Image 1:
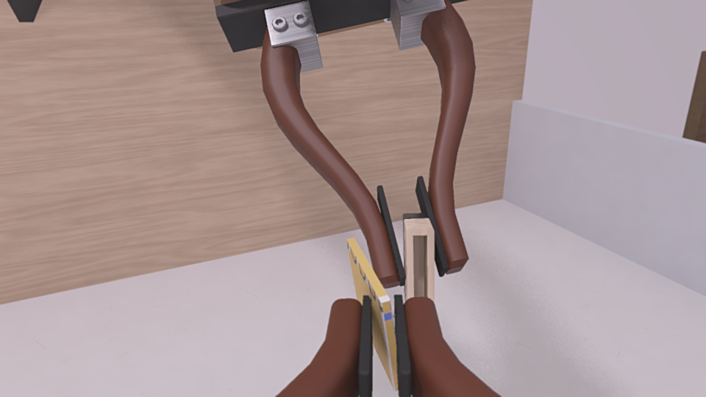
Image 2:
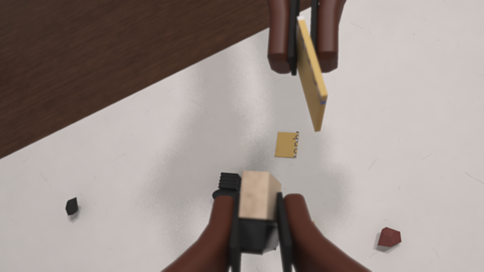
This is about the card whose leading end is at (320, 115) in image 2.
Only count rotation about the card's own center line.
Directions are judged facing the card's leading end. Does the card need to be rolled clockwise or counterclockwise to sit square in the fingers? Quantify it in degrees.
6° counterclockwise

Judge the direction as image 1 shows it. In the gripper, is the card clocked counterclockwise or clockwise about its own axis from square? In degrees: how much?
6° counterclockwise

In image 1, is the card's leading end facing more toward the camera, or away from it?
away

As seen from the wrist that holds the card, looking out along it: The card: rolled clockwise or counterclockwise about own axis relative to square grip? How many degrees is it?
6° counterclockwise

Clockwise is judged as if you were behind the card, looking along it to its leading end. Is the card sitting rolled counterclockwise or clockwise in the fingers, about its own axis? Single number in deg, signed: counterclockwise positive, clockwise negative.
6
